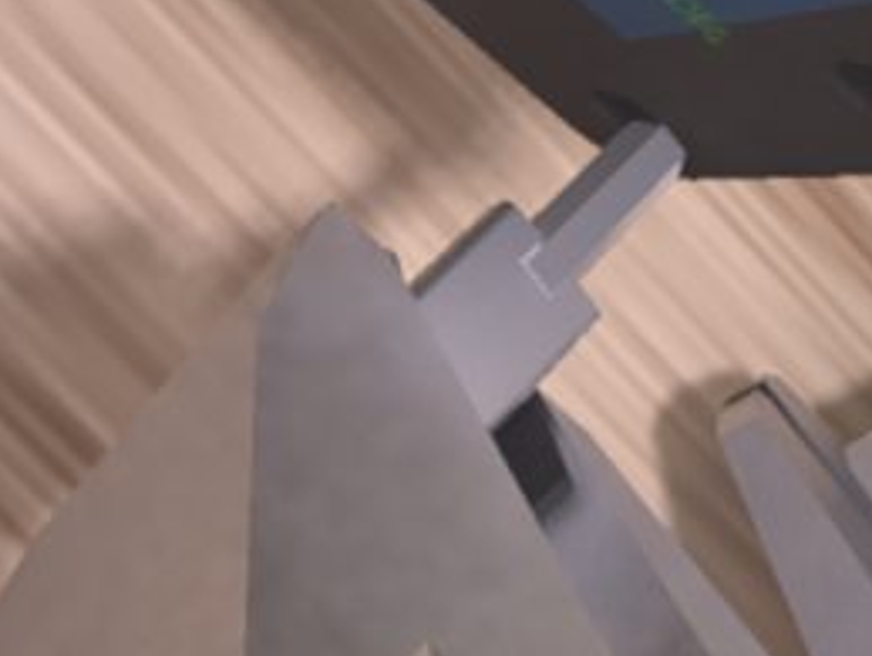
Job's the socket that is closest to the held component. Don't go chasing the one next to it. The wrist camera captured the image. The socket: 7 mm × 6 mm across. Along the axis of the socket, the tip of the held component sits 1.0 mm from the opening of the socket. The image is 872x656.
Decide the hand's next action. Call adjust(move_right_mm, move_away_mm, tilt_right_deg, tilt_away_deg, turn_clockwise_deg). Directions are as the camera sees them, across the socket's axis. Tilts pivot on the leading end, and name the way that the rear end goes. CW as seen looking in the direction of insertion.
adjust(-3.7, -0.3, 12, 17, 10)
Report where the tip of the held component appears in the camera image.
[657, 146]
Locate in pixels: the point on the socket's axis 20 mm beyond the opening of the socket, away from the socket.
[511, 311]
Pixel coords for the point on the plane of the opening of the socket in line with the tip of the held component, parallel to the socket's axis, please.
[662, 137]
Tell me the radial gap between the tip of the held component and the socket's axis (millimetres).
3.7 mm
